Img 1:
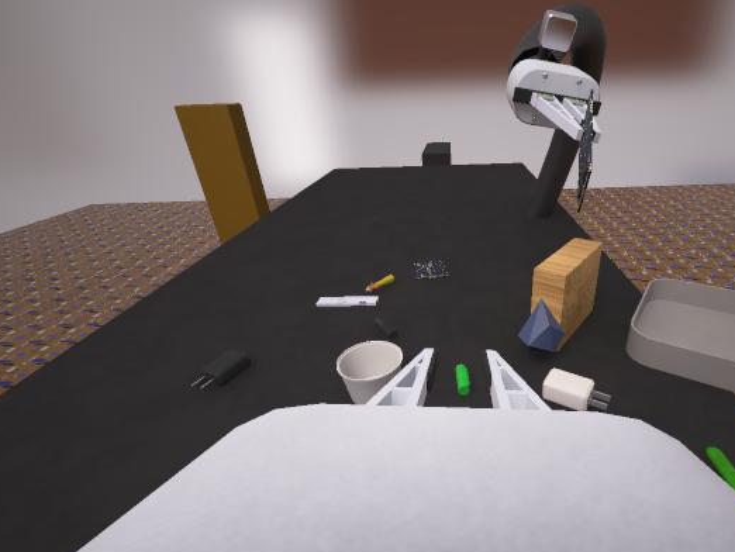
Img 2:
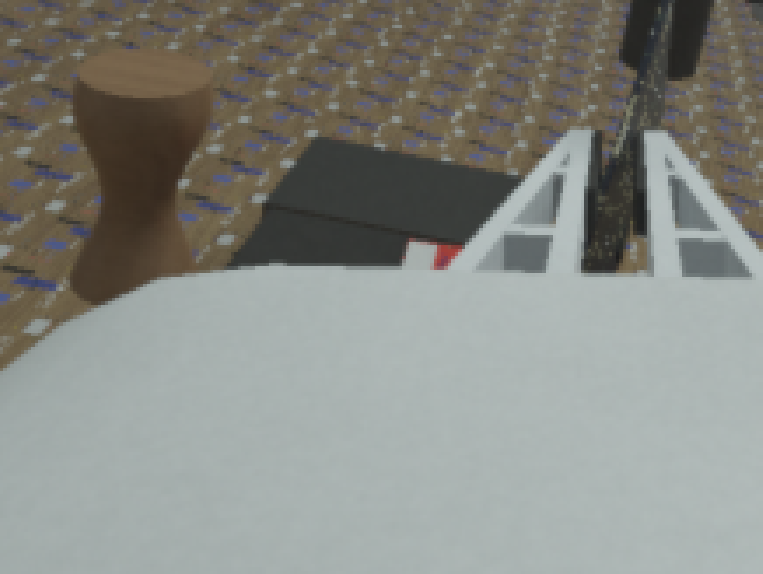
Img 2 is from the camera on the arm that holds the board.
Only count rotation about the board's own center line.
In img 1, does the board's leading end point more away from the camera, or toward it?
Toward

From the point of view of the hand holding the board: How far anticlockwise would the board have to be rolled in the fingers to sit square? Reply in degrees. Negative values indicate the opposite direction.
+16

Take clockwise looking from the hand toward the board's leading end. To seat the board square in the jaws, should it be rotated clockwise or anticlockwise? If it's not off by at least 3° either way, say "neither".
Anticlockwise
